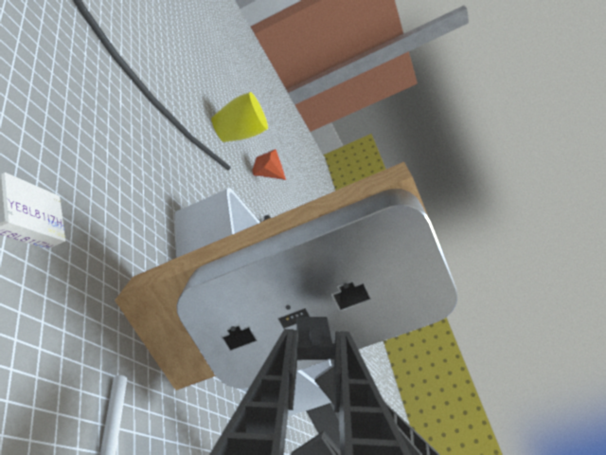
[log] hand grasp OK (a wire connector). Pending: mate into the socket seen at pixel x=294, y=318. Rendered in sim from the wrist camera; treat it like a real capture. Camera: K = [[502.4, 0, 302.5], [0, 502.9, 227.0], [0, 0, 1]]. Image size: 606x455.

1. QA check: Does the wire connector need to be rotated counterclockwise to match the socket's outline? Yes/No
Yes
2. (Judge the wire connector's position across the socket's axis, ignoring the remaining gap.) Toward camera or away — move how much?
5 mm away from the camera.
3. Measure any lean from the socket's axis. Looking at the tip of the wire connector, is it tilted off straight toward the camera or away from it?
Away
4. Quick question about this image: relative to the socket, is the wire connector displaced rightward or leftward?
It's displaced rightward.
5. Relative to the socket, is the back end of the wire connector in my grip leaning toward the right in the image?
Yes
